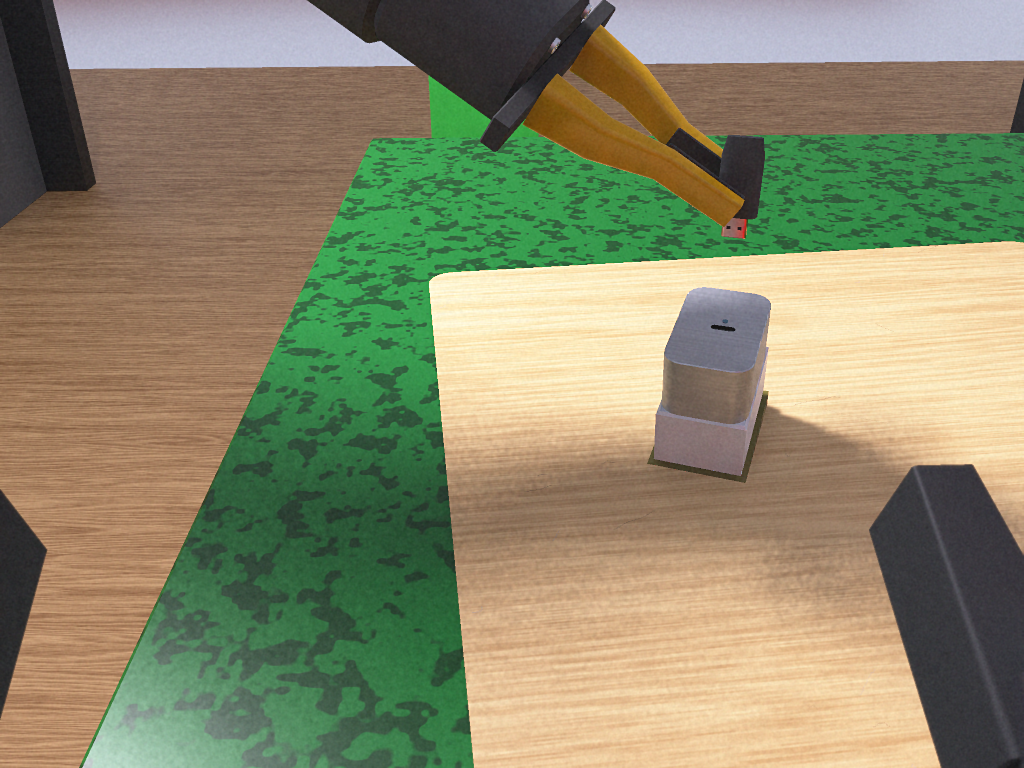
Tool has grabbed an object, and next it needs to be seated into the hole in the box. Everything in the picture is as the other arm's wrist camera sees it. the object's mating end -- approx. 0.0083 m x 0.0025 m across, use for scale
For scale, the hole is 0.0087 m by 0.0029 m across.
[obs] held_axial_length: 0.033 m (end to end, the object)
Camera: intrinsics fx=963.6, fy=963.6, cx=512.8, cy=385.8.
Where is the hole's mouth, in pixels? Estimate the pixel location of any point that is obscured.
[723, 328]
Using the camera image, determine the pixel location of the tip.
[733, 237]
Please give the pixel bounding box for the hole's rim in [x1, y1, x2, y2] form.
[710, 324, 735, 331]
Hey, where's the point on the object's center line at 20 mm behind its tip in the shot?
[740, 176]
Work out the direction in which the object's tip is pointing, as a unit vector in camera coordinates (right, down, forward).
[-0.04, 0.94, 0.35]
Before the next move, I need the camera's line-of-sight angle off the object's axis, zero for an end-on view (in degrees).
79.3°
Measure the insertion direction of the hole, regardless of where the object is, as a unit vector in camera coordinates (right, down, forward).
[0.06, 0.79, 0.61]
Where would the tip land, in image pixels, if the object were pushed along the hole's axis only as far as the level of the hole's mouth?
[725, 321]
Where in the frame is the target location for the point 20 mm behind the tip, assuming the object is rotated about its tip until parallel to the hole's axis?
[738, 182]
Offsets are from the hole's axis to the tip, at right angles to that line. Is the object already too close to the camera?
No
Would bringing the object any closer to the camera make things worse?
No
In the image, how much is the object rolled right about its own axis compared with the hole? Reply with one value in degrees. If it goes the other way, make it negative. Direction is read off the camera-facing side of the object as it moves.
0.0
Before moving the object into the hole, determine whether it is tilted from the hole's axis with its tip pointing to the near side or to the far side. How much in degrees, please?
Near side, 18.1°
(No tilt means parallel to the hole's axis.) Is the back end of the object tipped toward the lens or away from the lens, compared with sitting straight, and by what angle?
Away from the lens, 18.1°
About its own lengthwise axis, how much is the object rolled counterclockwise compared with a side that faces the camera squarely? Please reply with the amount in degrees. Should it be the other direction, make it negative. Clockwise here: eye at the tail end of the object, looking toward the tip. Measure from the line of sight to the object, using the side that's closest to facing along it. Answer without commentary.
-6.8
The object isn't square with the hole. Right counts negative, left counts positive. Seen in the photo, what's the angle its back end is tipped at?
-1.7°
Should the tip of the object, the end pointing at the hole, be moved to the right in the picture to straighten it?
Yes
